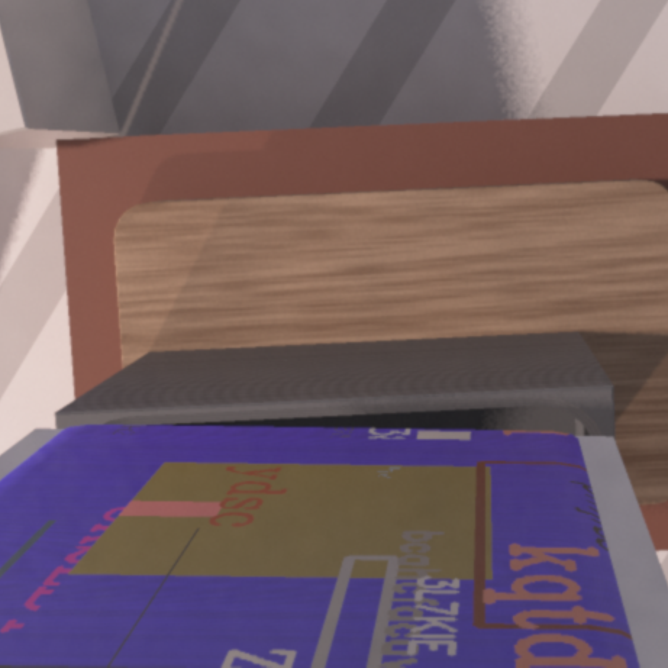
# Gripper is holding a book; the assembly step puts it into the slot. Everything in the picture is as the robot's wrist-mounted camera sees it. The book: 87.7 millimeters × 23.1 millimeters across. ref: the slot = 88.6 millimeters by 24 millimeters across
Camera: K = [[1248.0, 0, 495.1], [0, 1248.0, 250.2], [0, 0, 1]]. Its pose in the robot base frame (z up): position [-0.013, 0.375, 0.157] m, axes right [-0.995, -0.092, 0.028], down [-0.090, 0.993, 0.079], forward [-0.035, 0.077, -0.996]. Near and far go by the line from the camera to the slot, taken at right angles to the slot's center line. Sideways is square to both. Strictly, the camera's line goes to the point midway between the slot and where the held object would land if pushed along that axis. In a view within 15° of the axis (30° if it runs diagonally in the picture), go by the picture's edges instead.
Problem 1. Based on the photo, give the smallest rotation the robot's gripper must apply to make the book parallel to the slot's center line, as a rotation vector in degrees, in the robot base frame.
[3, -1, 0]
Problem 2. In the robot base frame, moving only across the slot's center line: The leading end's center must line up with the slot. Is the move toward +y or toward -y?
+y
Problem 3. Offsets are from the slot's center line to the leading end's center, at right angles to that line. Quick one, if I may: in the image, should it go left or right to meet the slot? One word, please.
right
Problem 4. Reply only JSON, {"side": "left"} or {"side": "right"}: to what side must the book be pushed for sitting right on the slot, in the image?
{"side": "right"}
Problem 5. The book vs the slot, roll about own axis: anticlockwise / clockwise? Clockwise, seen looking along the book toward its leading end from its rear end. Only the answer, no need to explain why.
Clockwise
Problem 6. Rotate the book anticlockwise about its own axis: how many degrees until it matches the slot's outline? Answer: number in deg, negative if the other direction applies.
3
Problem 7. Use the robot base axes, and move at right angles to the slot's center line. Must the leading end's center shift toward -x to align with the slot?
Yes
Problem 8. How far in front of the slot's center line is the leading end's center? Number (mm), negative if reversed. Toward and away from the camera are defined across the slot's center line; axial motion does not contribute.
4.1
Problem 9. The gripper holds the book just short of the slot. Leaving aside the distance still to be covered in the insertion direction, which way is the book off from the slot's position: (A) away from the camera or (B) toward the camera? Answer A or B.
B
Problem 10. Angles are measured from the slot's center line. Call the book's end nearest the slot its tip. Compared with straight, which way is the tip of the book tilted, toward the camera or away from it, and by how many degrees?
Toward the camera, 3°
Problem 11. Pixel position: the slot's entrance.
(340, 487)
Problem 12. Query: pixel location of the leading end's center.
(321, 500)
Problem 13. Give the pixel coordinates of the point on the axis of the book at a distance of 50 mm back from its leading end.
(263, 645)
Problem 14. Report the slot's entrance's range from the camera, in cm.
21.9 cm
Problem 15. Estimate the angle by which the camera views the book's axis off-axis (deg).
20°
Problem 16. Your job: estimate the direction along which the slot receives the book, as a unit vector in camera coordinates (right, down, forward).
[-0.03, -0.08, 1.00]
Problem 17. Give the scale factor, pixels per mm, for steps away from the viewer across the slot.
5.8
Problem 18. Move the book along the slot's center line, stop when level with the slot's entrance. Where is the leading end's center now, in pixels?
(337, 460)
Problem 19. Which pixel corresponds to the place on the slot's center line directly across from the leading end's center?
(324, 529)
